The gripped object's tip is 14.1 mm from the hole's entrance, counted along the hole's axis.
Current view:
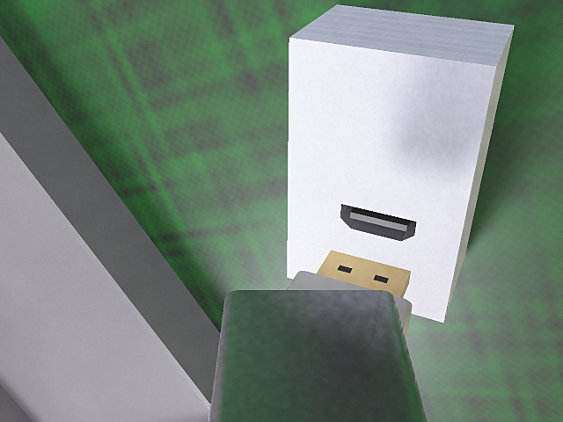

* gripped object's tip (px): (369, 269)
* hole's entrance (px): (376, 223)
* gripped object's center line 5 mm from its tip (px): (360, 287)
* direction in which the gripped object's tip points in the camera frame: [0.41, -0.50, 0.76]
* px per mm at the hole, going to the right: 5.3
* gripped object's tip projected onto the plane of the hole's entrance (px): (391, 226)
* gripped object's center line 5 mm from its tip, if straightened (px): (360, 287)
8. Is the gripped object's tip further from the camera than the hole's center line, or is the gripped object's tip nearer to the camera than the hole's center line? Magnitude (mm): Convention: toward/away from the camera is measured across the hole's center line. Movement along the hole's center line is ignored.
1.0 mm nearer
